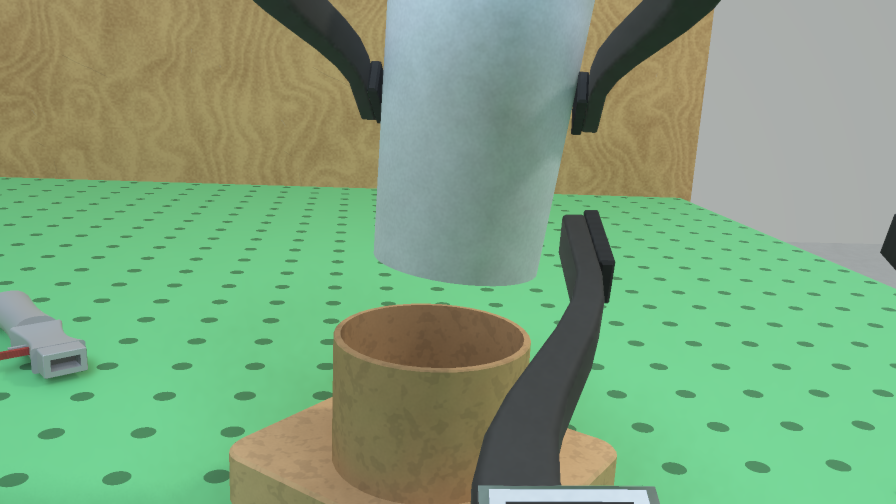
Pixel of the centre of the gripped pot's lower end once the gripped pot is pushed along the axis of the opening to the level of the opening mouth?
x=450, y=354

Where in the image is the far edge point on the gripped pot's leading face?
x=455, y=242

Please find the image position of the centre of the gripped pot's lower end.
x=455, y=261

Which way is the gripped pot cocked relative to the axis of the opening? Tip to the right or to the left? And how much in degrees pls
Left, 4°

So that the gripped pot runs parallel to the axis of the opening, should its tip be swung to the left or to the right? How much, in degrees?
Right, 4°

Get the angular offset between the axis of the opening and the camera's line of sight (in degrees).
70°

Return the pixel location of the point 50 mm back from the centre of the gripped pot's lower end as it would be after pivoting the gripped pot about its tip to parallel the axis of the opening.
x=466, y=48

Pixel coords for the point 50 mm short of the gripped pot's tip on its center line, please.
x=483, y=50

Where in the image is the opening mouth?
x=432, y=332

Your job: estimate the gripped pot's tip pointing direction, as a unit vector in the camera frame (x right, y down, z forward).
[-0.13, 0.96, 0.24]

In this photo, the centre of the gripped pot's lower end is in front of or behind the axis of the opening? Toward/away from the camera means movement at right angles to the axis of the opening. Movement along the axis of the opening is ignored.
In front
